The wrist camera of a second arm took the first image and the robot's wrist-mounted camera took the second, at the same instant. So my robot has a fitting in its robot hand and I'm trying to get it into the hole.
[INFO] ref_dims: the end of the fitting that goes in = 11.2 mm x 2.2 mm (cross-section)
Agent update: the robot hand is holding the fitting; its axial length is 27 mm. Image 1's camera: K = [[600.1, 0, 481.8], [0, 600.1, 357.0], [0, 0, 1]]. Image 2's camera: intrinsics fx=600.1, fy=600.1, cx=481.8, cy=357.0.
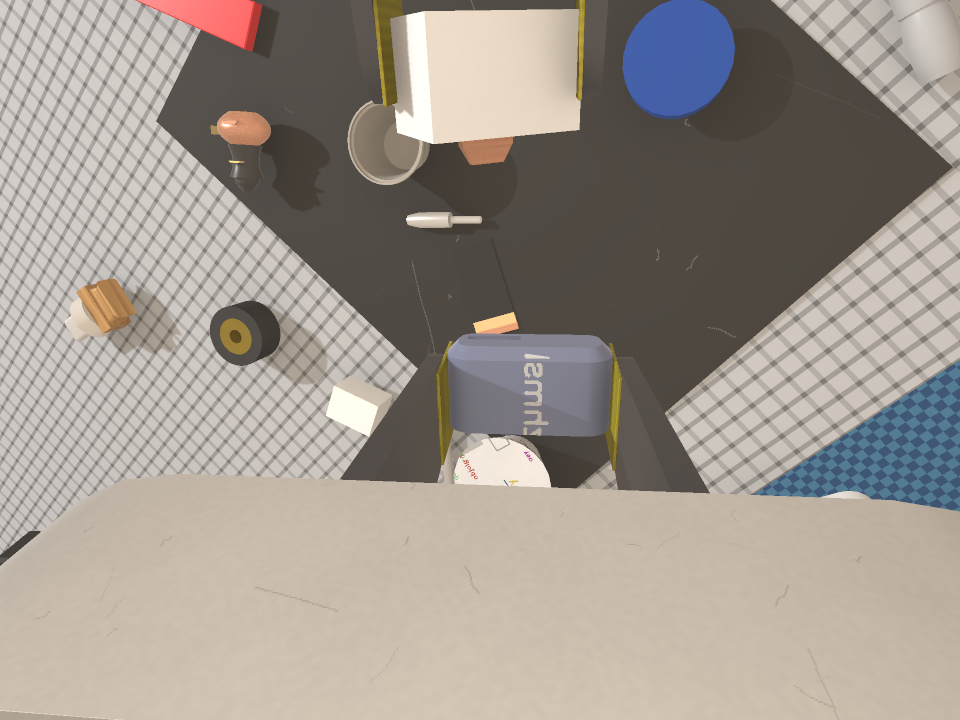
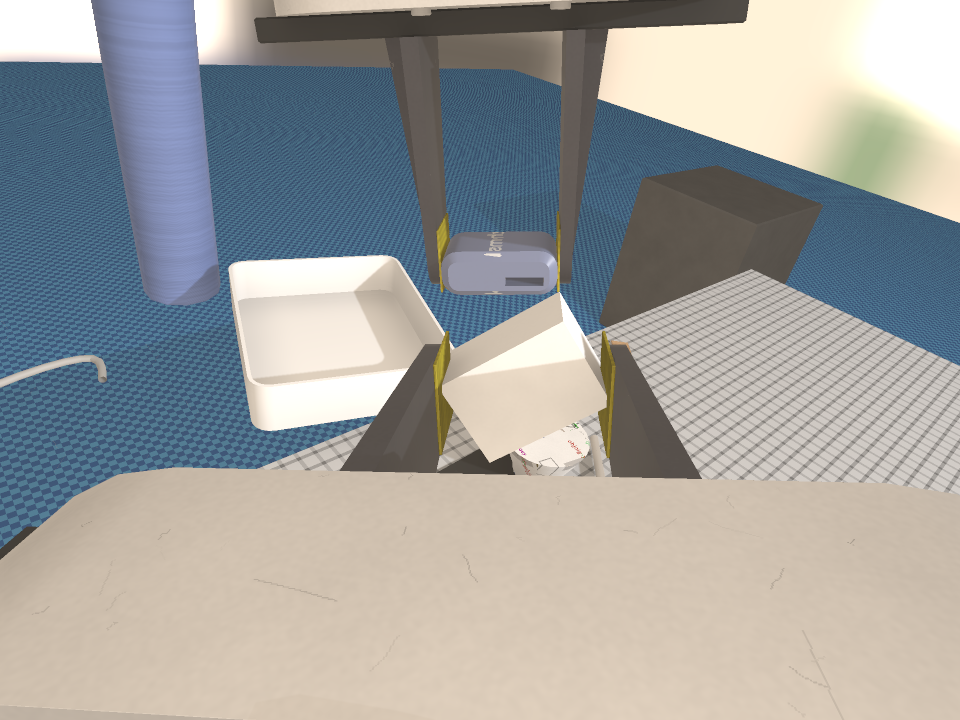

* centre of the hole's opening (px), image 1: (494, 337)
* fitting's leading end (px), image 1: (486, 163)
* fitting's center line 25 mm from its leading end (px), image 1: (482, 24)
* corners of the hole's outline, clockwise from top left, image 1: (468, 335), (520, 336), (520, 339), (467, 339)
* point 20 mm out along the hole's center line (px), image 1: (493, 247)
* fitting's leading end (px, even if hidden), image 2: (526, 348)
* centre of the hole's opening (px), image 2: (524, 281)
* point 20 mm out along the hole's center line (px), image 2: (522, 311)
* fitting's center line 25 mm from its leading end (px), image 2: (524, 392)
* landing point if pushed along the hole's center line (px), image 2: (528, 286)
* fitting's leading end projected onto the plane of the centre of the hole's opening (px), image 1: (488, 335)
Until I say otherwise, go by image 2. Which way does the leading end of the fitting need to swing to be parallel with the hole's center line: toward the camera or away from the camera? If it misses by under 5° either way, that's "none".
toward
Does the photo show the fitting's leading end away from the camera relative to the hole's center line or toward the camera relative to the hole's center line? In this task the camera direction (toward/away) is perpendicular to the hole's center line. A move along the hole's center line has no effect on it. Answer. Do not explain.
away
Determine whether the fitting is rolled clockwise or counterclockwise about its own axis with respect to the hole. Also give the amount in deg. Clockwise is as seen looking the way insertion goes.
counterclockwise, 30°
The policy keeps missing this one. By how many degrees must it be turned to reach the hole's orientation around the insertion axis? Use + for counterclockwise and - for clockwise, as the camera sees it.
-30°
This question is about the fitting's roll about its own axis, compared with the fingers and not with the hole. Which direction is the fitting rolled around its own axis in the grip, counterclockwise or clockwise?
counterclockwise
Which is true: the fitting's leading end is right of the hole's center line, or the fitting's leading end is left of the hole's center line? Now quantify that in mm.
right, 1.5 mm
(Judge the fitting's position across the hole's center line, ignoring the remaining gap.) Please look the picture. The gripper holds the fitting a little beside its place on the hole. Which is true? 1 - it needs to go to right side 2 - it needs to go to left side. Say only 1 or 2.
2
